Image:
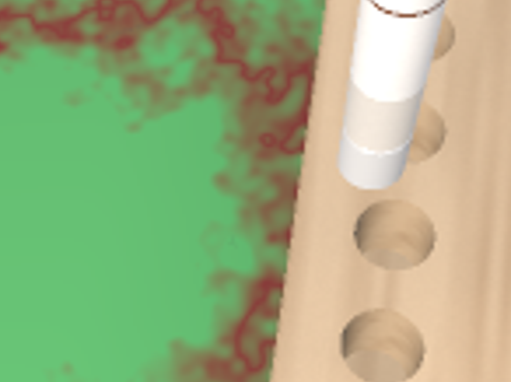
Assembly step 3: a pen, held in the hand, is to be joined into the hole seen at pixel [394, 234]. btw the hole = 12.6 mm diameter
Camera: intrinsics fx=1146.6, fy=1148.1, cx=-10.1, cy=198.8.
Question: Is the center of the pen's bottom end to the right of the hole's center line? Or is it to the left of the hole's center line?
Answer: left

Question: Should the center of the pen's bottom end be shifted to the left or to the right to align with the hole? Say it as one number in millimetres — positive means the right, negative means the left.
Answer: 6

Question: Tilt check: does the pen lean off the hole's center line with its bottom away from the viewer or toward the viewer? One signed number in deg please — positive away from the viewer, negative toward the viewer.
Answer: -3.3

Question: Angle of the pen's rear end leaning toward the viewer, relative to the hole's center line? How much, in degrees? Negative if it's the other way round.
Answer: -3.3

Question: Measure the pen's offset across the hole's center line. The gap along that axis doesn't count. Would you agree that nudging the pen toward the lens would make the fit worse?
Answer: No
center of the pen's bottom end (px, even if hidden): [370, 164]
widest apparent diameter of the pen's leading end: 54 px
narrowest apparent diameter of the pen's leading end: 45 px
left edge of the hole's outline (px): [354, 226]
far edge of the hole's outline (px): [401, 200]
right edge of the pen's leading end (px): [397, 169]
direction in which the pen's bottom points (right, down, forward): [0.19, 0.47, 0.86]
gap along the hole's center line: 9 mm
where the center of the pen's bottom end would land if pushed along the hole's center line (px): [366, 188]
